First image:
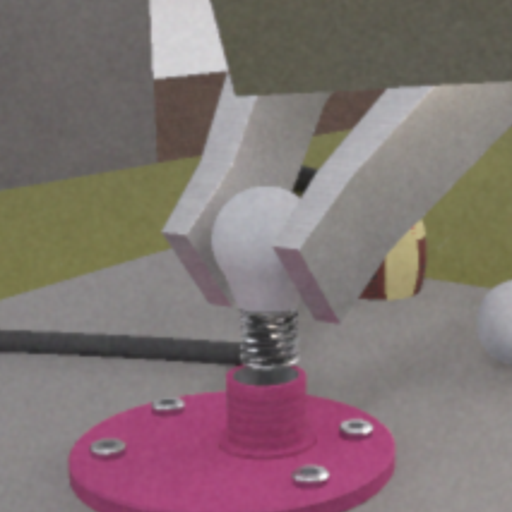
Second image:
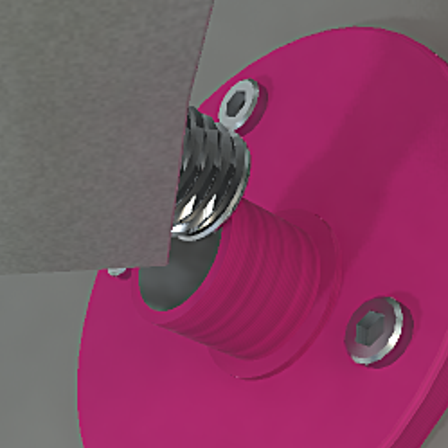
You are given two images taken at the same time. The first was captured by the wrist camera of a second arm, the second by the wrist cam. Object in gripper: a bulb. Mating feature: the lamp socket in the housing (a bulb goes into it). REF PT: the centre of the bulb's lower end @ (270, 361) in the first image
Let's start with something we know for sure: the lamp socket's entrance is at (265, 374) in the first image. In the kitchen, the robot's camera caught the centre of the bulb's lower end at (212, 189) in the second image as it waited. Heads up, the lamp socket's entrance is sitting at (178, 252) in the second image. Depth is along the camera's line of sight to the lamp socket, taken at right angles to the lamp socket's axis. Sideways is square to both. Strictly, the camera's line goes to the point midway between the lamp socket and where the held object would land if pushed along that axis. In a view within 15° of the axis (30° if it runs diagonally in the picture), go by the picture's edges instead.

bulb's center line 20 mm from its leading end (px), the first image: (267, 266)
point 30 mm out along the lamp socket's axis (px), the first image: (262, 226)
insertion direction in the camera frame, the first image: [-0.01, 0.96, 0.27]
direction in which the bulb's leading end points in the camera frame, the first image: [0.00, 0.97, 0.25]
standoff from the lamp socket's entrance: 0.3 mm
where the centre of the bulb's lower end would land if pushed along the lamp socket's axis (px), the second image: (214, 191)
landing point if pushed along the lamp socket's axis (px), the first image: (270, 363)
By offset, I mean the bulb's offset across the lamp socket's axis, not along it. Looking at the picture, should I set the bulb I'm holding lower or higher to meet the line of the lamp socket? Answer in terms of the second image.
lower
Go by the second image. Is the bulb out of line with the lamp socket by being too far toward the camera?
Yes
